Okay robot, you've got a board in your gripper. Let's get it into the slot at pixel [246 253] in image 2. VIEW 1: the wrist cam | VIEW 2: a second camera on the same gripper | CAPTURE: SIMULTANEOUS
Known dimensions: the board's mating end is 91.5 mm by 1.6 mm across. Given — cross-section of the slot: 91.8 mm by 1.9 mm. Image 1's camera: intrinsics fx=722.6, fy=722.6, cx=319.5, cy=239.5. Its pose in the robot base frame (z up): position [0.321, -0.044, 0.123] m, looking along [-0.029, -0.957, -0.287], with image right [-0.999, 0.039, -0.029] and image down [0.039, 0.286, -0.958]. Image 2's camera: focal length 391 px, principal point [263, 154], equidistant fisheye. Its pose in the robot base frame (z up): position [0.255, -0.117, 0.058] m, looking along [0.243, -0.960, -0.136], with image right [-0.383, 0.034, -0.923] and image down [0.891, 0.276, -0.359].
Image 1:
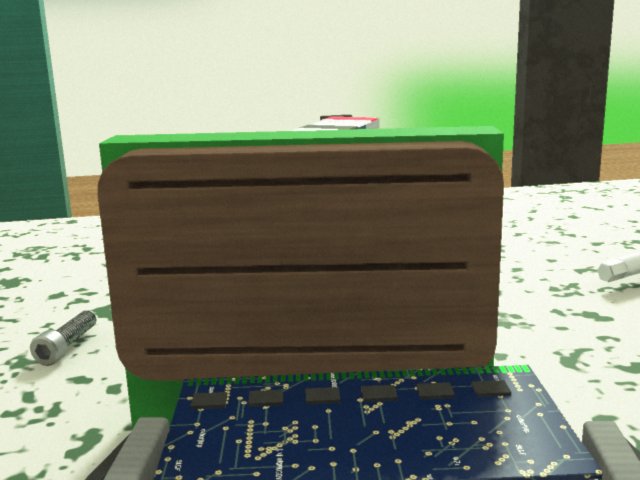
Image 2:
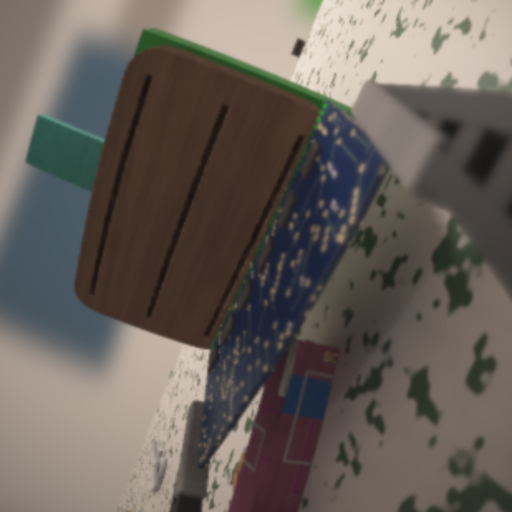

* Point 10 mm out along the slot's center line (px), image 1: [302, 366]
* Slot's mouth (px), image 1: [303, 350]
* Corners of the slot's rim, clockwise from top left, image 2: [296, 140], [302, 143], [209, 334], [205, 333]
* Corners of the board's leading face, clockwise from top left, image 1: [193, 378], [520, 364], [519, 370], [193, 383]
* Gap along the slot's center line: 16.1 mm

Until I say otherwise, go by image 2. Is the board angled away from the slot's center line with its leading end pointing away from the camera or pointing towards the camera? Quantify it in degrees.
Away, 3°

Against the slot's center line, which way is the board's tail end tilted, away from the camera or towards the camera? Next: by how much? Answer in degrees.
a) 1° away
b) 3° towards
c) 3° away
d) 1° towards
b
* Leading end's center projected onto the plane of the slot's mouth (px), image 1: [356, 348]
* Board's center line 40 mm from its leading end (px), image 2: [268, 338]
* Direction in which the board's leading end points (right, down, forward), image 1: [-0.03, -0.29, 0.96]
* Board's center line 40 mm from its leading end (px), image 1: [373, 461]
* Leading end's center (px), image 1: [357, 374]
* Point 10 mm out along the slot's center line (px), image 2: [245, 271]
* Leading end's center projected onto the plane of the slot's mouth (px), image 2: [261, 218]

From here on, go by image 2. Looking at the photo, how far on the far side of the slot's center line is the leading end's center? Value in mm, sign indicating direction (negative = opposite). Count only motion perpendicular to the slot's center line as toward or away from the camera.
-14.3

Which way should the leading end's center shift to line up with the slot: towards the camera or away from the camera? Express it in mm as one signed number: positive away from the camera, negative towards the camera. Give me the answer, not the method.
14.3
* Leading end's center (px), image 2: [262, 245]

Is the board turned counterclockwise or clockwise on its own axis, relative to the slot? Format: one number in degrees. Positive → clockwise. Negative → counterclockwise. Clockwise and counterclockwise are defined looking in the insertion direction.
0

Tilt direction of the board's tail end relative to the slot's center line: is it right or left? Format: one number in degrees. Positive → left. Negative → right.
-1

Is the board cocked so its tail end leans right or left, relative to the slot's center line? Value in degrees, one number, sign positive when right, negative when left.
1

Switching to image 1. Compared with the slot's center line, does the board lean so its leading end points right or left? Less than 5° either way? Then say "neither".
neither

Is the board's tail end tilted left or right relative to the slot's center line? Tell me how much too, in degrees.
Right, 4°
